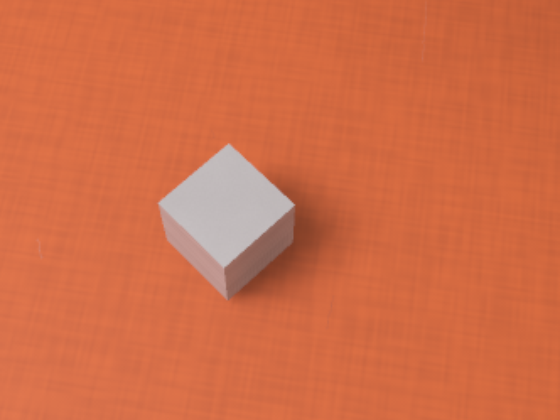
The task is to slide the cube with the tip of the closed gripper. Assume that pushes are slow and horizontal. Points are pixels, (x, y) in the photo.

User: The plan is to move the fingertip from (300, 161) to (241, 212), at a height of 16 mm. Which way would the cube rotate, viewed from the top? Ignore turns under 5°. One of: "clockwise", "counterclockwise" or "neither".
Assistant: neither
